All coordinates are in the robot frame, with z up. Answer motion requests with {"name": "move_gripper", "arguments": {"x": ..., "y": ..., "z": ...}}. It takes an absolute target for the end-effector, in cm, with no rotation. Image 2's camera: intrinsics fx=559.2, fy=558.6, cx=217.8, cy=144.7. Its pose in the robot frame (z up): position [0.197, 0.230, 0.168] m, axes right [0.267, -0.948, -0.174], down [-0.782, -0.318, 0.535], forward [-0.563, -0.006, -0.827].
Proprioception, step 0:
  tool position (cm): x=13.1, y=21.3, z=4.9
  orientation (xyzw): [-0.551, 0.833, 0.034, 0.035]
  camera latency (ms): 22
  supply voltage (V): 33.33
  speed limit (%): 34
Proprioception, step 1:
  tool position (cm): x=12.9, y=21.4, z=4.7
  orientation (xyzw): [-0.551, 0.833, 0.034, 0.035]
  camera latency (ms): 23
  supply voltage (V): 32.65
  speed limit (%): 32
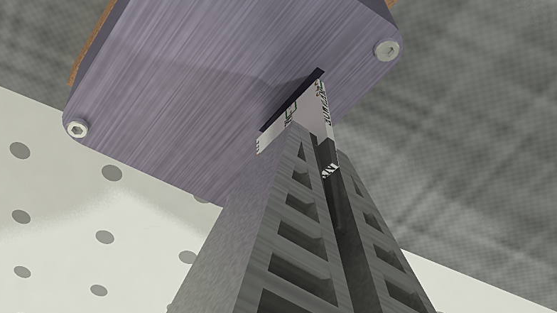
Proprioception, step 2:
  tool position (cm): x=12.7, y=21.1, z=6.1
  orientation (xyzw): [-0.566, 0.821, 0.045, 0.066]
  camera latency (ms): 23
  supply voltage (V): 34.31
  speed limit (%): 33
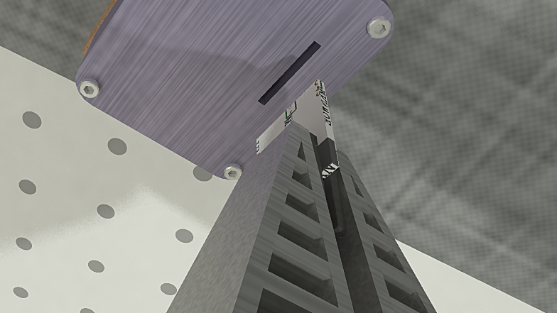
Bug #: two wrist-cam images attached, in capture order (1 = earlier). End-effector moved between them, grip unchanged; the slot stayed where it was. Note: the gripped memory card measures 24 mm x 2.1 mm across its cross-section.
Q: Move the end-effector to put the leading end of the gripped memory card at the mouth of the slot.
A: {"name": "move_gripper", "arguments": {"x": 12.9, "y": 21.3, "z": 4.4}}
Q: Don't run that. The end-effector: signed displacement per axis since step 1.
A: x=-0.2, y=-0.3, z=1.4
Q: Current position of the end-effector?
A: x=12.7, y=21.1, z=6.1
